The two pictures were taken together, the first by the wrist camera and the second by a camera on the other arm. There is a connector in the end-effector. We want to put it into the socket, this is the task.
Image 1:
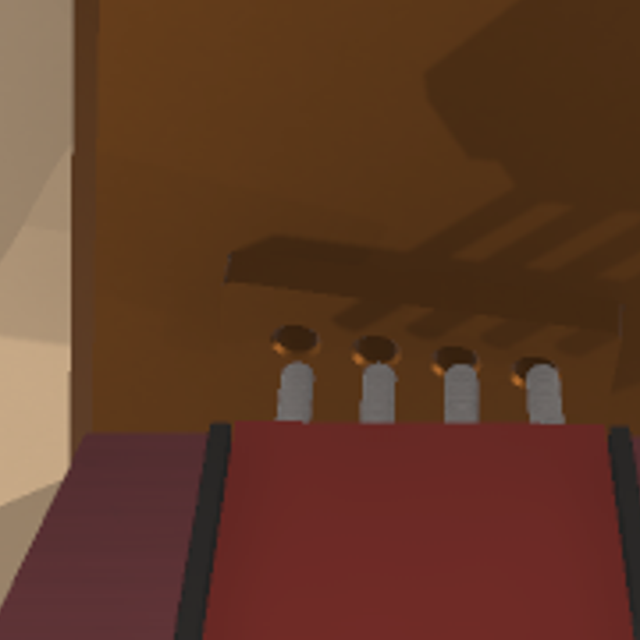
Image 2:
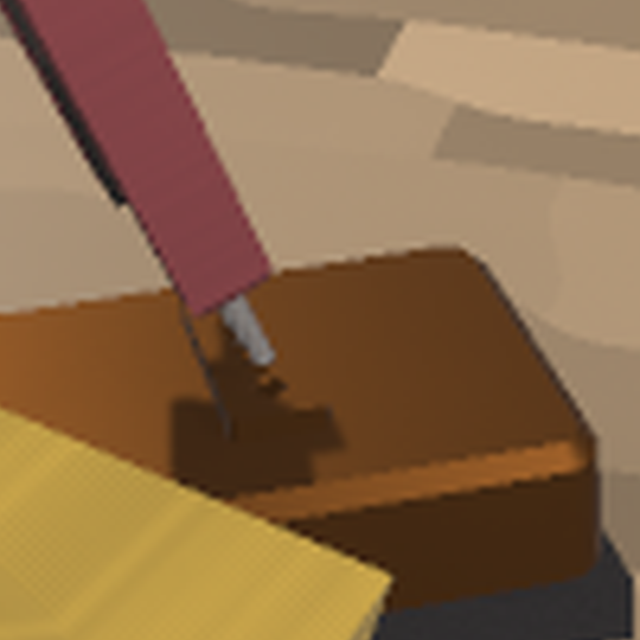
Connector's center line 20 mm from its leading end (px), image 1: [418, 577]
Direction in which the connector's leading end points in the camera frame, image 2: [0.42, 0.83, 0.36]
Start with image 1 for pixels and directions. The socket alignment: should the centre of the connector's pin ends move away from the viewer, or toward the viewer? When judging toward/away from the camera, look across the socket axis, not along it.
Away
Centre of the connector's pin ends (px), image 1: [420, 377]
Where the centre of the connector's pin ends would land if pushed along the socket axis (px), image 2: [242, 346]
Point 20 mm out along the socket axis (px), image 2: [240, 164]
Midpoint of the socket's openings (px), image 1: [415, 357]
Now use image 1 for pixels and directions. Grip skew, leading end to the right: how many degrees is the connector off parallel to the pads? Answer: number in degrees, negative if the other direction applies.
0
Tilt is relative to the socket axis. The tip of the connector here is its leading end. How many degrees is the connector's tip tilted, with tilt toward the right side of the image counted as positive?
-3°
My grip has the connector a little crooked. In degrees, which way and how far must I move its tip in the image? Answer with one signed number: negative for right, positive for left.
-3°
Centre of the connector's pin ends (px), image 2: [240, 326]
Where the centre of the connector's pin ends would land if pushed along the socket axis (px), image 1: [423, 349]
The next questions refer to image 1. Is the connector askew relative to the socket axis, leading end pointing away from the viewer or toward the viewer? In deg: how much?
Away, 21°
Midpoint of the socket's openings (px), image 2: [252, 346]
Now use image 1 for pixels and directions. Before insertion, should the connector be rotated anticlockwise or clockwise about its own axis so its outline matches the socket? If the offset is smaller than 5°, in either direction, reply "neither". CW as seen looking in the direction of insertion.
Clockwise
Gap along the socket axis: 2.2 mm
